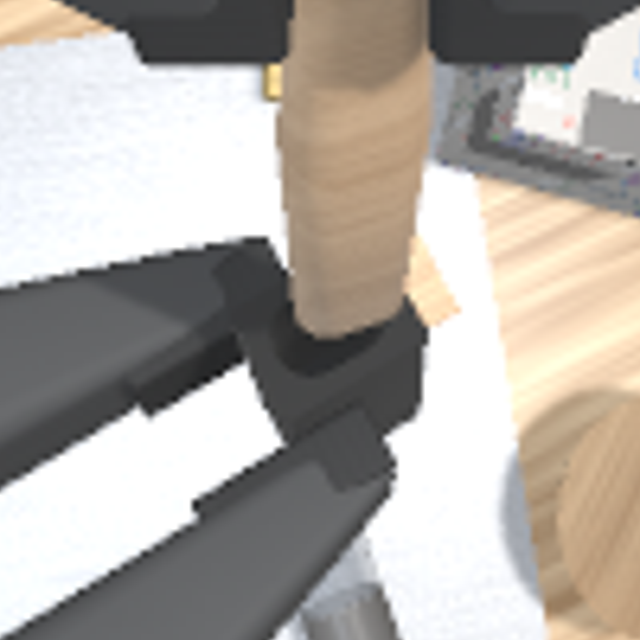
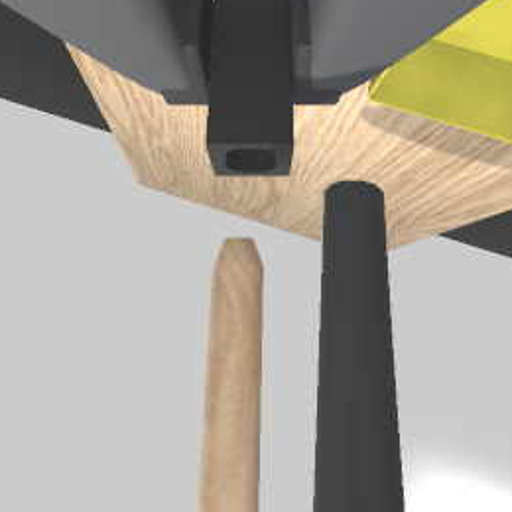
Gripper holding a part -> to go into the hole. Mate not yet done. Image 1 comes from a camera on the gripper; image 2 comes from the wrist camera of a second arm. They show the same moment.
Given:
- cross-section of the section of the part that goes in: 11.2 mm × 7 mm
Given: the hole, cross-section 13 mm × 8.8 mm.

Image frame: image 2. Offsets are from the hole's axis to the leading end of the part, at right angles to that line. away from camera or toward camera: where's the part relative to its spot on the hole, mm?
away from camera, 2 mm
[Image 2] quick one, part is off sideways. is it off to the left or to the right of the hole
to the left
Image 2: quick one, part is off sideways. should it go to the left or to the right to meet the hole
to the right
